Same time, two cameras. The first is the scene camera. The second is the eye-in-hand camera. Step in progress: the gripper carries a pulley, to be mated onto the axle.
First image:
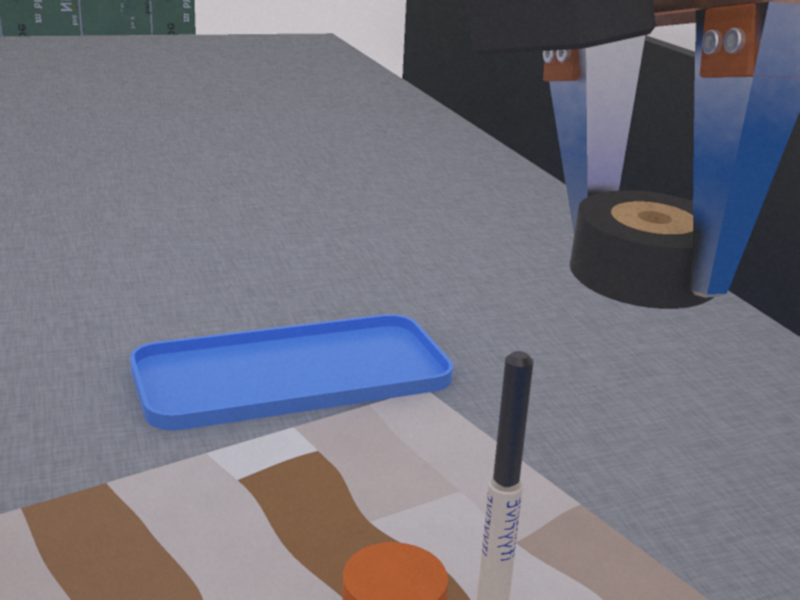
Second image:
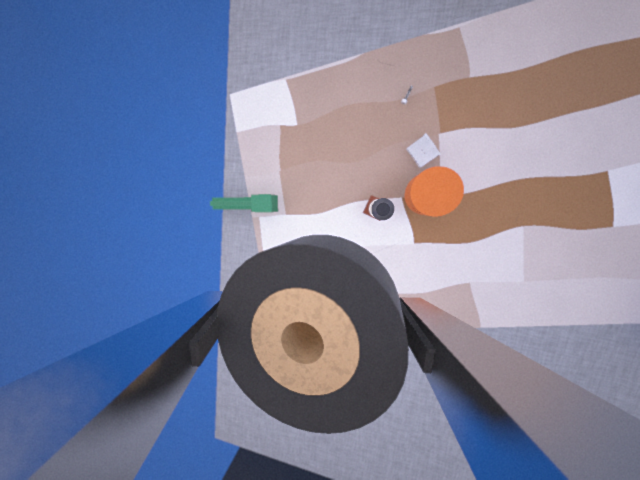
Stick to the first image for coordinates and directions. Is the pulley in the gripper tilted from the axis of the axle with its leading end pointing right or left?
left

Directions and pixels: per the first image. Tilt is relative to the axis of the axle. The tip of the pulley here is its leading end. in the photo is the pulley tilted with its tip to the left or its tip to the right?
left

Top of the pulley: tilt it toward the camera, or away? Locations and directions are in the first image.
Away

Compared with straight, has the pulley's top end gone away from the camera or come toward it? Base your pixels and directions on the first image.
Toward
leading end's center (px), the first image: (643,276)
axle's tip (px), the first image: (520,354)
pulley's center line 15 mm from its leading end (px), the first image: (652,230)
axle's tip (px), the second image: (383,209)
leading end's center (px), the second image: (323,307)
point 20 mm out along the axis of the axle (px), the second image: (386,210)
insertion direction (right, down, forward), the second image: [0.22, -0.14, 0.97]
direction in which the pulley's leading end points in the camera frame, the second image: [0.26, -0.14, 0.96]
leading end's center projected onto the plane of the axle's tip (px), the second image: (337,277)
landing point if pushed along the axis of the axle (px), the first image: (629,364)
